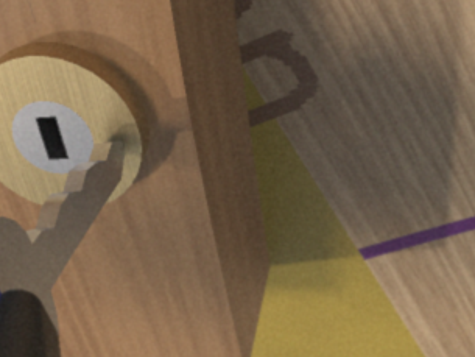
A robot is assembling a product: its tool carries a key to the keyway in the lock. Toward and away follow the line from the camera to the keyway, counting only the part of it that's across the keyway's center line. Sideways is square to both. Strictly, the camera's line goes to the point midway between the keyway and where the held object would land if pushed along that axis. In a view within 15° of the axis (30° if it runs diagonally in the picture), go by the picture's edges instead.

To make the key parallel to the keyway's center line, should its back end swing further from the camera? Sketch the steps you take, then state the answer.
If it were straight, the key would be seen about 42° from end-on
It's seen about 38° from end-on
Its back end leans 42 - 38 = 4° nearer to the camera, so its tip points further from the camera
Final answer: yes
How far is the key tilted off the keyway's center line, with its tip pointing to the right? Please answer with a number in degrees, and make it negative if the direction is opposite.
6
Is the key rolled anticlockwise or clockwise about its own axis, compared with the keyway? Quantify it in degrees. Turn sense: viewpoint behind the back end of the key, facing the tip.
3 degrees anticlockwise
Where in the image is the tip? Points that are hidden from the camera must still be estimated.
[114, 147]
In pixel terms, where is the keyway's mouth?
[52, 138]
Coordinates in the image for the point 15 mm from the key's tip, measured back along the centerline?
[72, 207]
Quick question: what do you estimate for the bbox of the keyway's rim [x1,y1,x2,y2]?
[34, 115, 69, 159]
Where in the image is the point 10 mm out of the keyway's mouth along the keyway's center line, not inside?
[26, 182]
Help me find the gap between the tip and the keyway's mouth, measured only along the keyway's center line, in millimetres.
0.3
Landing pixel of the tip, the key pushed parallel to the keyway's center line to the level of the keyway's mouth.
[115, 146]
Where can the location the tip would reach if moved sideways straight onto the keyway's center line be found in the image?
[51, 139]
